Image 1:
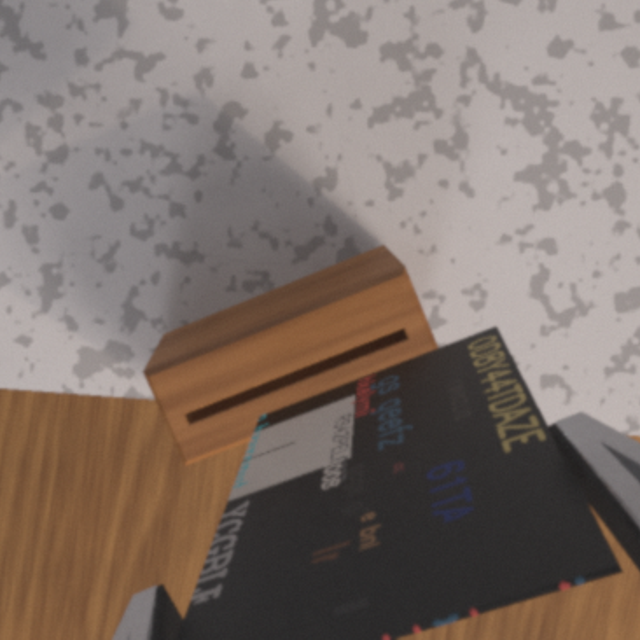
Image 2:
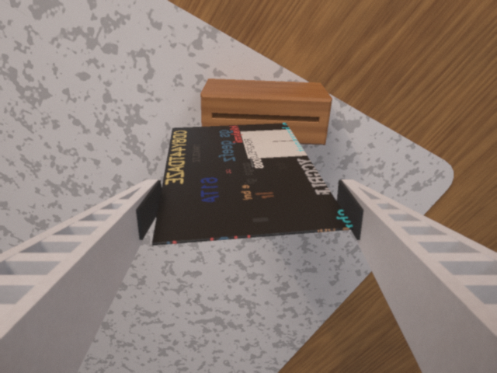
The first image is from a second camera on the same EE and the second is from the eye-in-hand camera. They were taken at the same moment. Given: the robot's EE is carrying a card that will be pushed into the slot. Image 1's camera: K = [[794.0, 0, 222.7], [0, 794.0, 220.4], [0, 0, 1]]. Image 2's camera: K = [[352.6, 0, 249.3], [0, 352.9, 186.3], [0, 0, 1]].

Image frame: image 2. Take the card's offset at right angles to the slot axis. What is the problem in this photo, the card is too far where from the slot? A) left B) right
A

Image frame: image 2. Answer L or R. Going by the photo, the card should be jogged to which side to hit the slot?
R

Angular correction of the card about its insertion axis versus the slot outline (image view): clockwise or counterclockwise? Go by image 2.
clockwise

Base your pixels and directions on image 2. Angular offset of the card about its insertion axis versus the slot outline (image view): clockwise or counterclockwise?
counterclockwise

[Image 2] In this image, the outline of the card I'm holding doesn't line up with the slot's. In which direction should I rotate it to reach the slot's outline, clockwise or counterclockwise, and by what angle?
Clockwise, 2.1°.

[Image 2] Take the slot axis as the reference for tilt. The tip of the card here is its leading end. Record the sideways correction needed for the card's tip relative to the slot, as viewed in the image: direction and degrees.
Right, 7.7°

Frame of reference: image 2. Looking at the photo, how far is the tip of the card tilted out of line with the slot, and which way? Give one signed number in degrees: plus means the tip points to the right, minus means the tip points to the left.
-7.7°

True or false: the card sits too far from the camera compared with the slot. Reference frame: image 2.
False

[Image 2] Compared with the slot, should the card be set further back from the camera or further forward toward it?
Further back

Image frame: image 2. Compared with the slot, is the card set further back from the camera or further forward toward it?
Further forward
